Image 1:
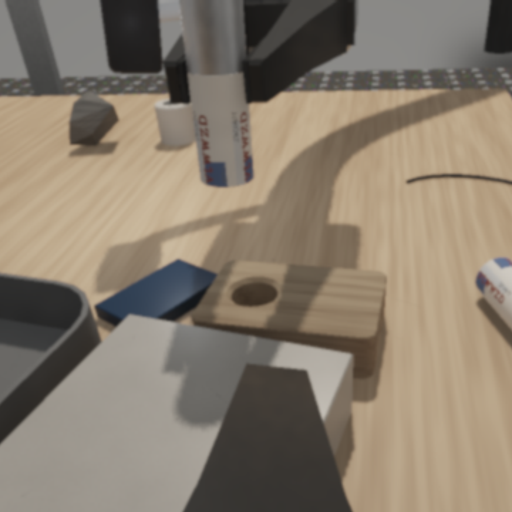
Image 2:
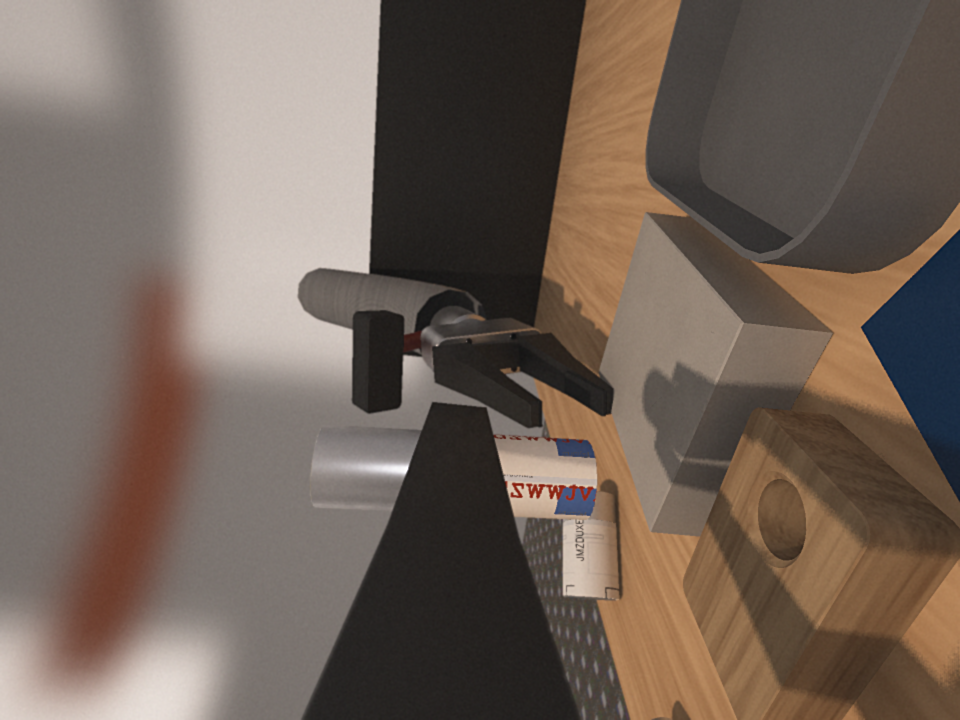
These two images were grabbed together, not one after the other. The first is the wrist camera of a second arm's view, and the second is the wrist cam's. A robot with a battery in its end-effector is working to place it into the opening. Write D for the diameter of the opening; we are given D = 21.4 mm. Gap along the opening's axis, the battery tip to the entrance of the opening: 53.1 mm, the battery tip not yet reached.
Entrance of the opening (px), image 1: (254, 291)
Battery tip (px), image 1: (227, 178)
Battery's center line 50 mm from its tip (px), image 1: (214, 34)
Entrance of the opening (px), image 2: (774, 518)
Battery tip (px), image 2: (585, 479)
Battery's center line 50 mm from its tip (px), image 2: (398, 469)
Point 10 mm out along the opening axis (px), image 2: (738, 514)
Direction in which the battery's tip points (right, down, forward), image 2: [0.99, 0.07, 0.08]
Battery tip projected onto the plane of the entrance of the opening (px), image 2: (776, 497)
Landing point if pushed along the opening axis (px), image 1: (241, 292)

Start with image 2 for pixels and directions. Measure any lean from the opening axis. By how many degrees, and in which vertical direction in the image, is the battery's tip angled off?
2° up

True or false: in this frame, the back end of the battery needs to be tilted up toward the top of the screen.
True

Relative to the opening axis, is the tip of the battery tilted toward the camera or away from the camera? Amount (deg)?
Away, 1 degree

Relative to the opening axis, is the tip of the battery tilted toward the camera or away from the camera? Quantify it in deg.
Away, 1 degree

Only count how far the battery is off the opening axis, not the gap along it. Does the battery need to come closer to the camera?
No.

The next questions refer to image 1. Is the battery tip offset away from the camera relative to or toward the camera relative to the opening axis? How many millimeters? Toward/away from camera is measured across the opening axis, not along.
Toward, 0.3 mm

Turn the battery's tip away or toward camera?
away

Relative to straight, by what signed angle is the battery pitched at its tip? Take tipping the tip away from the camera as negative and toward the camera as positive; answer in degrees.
+2°

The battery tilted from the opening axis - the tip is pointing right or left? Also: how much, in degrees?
Left, 2 degrees

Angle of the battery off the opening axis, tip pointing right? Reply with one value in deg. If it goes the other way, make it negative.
-2

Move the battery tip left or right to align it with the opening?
Right

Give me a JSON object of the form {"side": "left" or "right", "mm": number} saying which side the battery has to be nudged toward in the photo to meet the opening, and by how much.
{"side": "right", "mm": 5.7}
